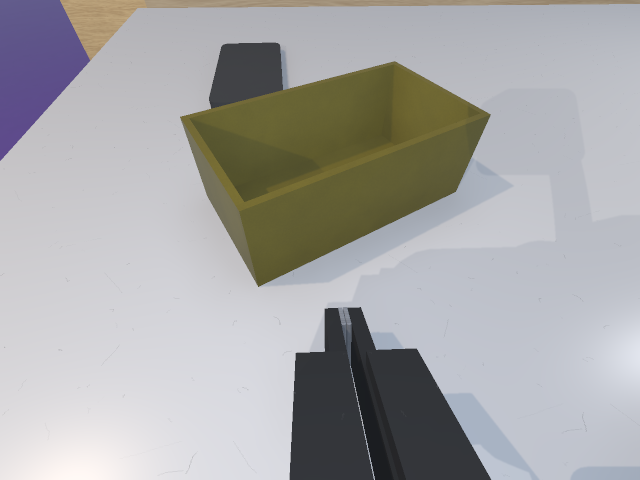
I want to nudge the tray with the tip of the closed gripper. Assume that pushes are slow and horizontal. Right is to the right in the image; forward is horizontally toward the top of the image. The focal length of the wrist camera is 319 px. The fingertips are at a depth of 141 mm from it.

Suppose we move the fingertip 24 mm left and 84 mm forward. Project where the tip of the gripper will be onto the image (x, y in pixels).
[297, 196]

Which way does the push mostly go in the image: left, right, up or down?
up

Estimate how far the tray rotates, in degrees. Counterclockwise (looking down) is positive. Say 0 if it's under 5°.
-21
